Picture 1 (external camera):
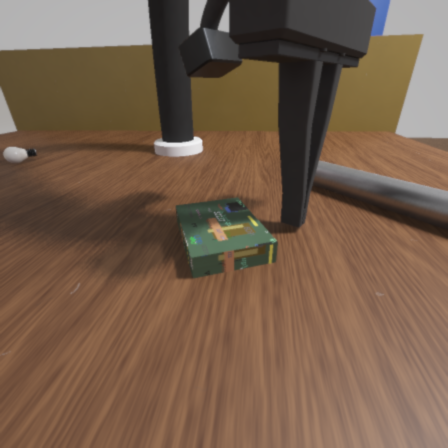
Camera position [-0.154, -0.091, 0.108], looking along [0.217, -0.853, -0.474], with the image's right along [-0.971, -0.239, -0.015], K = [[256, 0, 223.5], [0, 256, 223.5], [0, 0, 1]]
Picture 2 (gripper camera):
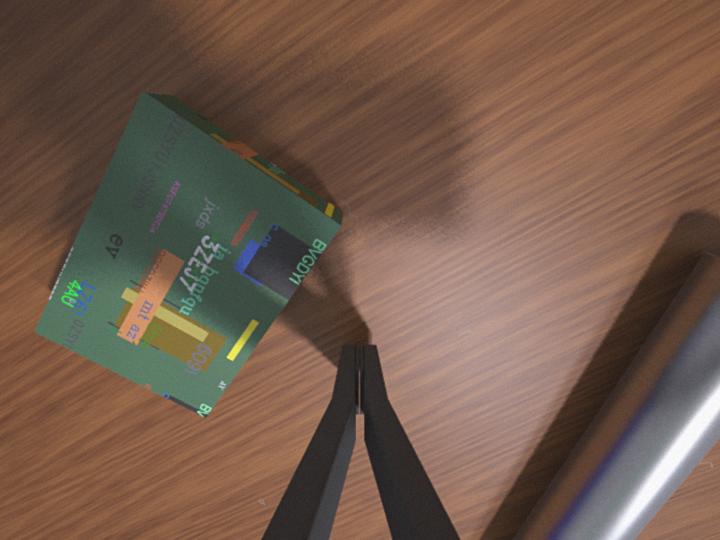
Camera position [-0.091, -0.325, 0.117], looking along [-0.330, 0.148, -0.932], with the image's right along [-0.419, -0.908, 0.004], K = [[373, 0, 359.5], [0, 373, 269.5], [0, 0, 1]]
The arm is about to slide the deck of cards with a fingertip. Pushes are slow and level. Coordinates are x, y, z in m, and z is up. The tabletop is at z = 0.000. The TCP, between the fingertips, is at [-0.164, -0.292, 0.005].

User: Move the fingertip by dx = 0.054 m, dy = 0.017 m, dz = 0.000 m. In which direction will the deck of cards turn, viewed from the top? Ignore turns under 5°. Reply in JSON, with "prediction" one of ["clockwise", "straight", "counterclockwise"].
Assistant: {"prediction": "counterclockwise"}

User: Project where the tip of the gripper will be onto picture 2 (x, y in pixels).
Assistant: [238, 254]
